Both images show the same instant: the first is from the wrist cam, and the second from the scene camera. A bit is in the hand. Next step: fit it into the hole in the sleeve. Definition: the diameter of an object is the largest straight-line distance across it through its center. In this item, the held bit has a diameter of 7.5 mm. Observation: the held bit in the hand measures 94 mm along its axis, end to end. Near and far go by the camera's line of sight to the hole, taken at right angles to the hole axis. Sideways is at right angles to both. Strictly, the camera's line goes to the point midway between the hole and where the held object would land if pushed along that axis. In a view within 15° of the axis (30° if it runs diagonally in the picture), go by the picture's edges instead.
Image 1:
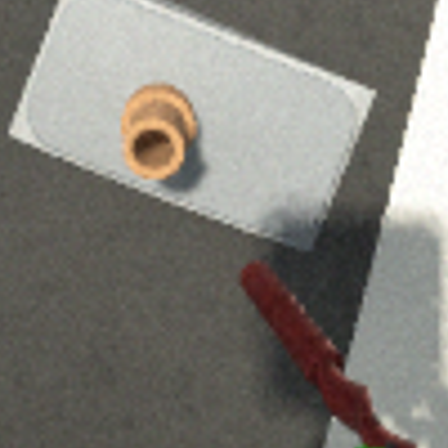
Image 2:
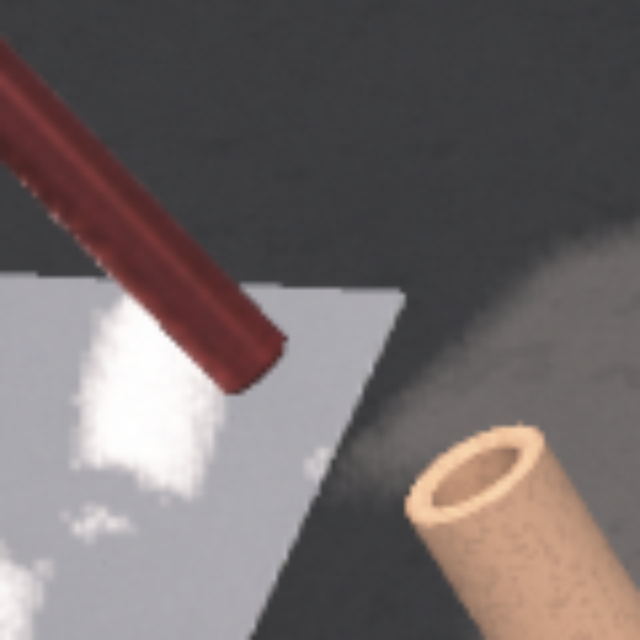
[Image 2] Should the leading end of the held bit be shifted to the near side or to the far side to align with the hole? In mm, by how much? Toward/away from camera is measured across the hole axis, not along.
near side, 31.3 mm

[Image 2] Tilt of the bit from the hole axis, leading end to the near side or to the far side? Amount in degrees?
near side, 10.0°

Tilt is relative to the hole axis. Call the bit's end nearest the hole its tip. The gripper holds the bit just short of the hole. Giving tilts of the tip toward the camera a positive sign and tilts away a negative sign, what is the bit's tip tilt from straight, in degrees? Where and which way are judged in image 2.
+10.0°

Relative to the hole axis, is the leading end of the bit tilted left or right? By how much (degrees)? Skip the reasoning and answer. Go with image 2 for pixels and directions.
right, 10.8°

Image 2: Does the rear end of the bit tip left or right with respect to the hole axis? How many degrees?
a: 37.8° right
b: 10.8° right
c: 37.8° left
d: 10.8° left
d
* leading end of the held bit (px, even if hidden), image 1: (255, 275)
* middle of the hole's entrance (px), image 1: (153, 150)
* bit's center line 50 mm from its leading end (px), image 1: (343, 392)
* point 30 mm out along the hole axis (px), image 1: (146, 185)
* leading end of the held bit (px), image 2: (260, 370)
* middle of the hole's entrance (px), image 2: (472, 471)
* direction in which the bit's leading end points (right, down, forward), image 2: [0.63, 0.72, 0.29]
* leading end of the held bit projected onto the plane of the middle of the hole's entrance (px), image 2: (289, 416)
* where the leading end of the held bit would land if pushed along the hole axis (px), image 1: (254, 267)
